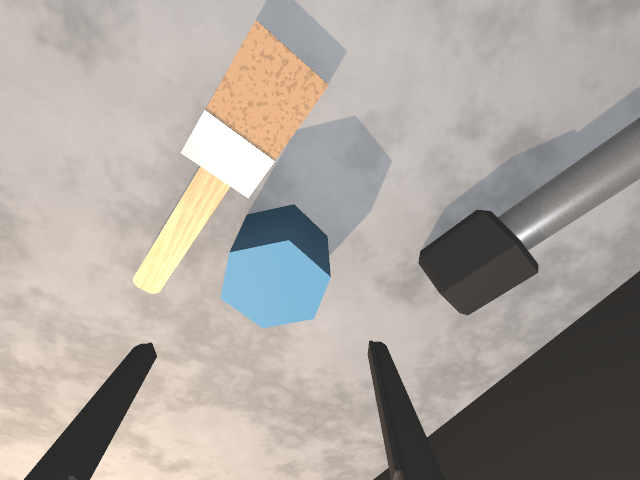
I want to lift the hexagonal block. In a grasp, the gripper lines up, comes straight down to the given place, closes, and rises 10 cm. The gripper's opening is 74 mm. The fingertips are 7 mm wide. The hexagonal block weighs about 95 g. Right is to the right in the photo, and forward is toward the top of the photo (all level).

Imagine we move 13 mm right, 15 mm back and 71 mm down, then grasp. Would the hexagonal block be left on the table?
Yes

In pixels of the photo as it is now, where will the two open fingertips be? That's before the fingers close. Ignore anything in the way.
(240, 267) and (369, 267)

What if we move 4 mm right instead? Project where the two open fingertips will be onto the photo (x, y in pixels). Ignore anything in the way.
(165, 348) and (378, 347)

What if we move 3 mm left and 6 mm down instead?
(153, 335) and (356, 333)
